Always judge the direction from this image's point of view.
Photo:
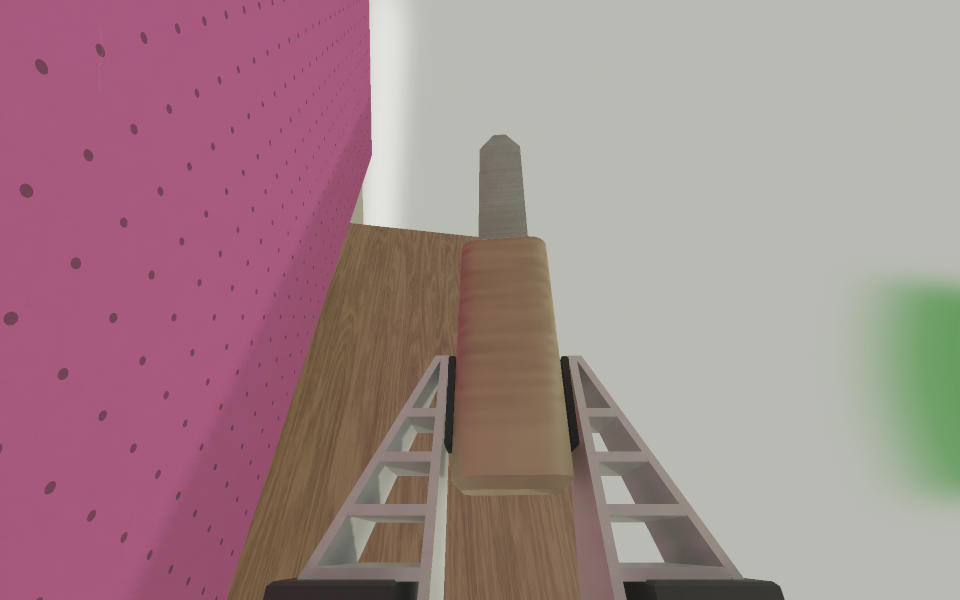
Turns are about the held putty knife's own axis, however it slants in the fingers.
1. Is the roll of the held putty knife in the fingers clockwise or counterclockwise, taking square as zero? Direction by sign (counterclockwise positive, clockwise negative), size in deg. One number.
5

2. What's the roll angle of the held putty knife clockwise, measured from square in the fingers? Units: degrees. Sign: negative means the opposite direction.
-5

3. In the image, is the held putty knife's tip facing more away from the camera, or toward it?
away
